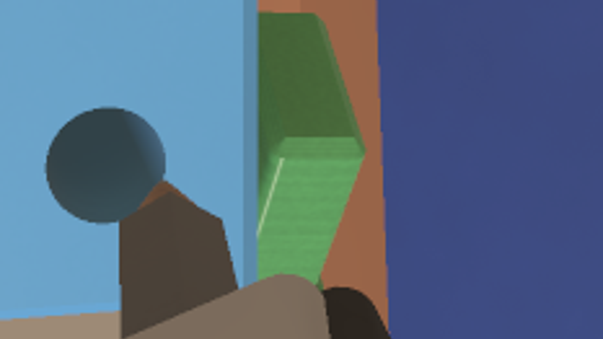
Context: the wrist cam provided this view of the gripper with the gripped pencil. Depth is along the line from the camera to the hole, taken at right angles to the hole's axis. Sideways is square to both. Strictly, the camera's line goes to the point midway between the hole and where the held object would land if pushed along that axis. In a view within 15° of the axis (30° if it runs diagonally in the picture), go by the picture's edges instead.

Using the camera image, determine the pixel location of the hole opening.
[106, 165]
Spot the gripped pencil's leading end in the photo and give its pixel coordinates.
[163, 184]
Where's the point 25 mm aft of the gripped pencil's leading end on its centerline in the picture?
[174, 277]
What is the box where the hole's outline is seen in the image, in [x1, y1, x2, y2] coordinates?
[46, 107, 165, 223]
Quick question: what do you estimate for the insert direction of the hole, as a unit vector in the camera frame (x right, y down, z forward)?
[-0.15, -0.16, 0.98]
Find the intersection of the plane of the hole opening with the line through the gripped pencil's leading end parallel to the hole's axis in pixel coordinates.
[138, 134]
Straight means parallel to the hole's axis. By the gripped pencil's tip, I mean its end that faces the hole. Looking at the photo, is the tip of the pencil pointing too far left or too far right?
It's pointing too far right.
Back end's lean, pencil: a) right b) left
b
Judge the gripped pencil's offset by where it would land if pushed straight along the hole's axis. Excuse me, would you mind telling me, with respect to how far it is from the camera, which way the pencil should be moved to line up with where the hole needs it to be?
Farther from the camera
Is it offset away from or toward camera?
Toward
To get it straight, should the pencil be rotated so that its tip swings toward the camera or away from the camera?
Toward the camera
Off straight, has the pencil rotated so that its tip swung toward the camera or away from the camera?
Away from the camera
